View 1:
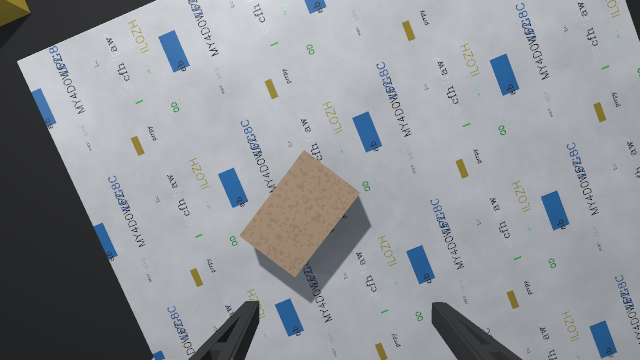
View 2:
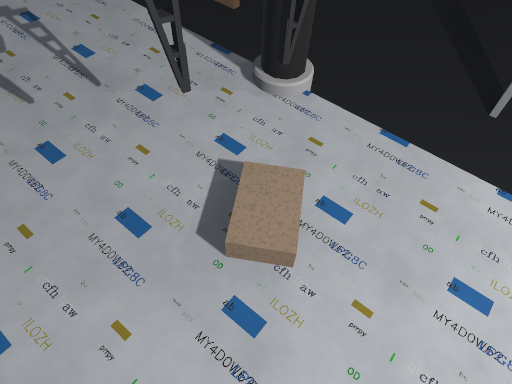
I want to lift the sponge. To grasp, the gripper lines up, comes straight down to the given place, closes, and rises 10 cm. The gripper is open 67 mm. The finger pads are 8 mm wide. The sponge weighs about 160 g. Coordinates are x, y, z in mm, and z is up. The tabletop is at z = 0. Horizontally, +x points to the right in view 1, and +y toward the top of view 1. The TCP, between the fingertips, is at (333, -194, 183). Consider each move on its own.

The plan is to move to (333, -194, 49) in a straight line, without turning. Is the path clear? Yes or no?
Yes

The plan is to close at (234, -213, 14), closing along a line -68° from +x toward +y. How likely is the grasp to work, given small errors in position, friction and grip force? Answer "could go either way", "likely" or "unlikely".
unlikely

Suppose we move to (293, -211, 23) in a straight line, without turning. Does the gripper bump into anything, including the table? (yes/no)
yes
